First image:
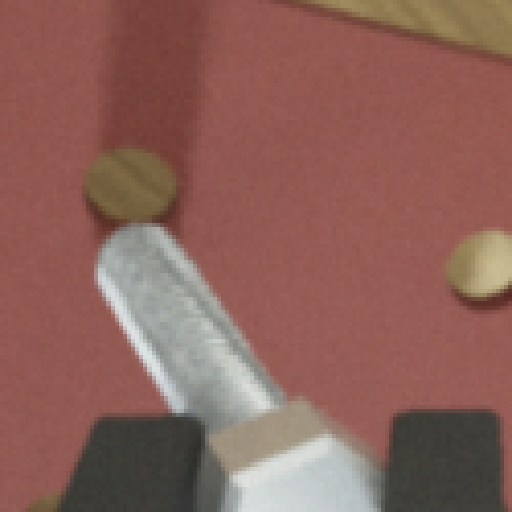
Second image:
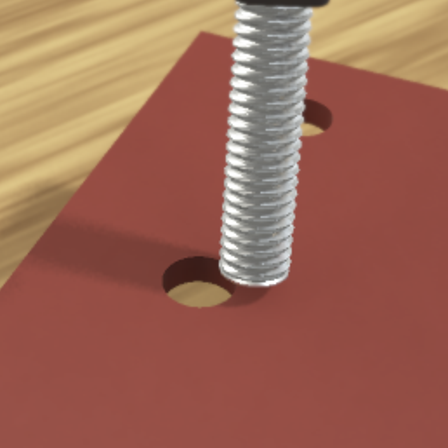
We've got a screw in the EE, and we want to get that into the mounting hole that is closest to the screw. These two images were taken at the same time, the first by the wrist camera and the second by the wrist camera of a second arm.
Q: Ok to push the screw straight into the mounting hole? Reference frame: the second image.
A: Not yet. Tilt the screw's back end 14 degrees towards the camera, pivoting on its tip. Shift the screw 6.0 mm left. Then slide it straight in.
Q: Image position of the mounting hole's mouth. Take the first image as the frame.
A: (131, 192)
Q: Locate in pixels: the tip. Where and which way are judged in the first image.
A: (139, 263)
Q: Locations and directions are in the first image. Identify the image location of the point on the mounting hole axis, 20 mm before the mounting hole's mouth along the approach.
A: (129, 284)
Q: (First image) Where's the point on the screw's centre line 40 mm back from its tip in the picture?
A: (270, 472)
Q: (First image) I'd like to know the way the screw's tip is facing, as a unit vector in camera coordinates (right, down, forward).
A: [-0.42, -0.50, 0.76]
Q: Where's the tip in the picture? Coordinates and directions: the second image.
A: (254, 272)
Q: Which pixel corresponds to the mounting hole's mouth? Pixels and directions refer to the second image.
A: (199, 281)
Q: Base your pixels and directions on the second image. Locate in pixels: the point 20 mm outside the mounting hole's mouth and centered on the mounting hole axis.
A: (204, 134)
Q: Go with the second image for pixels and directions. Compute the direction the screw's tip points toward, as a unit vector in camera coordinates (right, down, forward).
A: [-0.05, 0.87, 0.50]
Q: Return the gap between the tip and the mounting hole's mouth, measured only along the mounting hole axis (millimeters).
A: 2.0 mm
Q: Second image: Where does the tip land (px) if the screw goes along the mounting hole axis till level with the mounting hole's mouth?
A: (253, 285)
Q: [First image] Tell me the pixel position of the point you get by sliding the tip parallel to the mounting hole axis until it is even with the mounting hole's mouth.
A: (139, 254)
